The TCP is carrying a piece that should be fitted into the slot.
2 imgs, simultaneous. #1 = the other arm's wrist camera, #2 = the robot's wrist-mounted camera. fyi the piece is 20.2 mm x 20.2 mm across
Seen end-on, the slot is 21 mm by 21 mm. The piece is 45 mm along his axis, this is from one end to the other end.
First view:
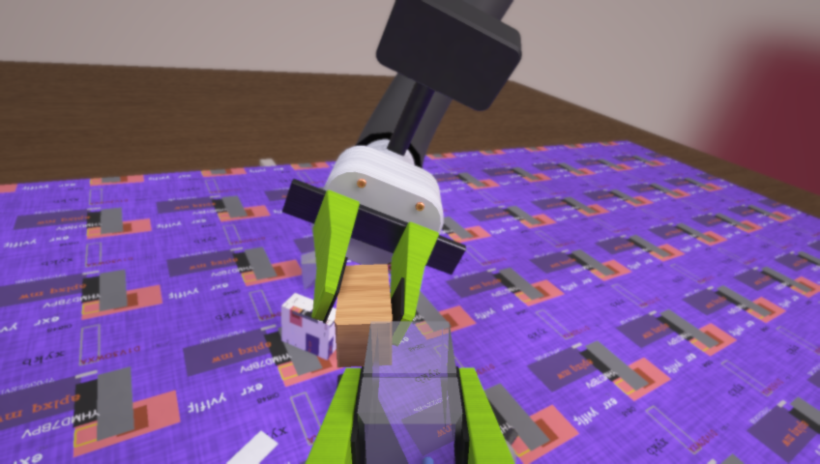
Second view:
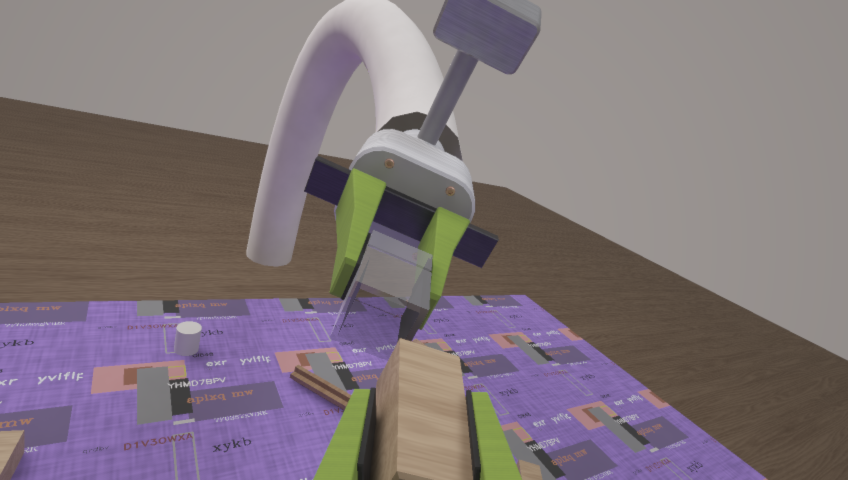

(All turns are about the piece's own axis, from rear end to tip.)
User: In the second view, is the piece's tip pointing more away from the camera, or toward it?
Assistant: away

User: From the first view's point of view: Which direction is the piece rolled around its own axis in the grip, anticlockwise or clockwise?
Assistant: anticlockwise
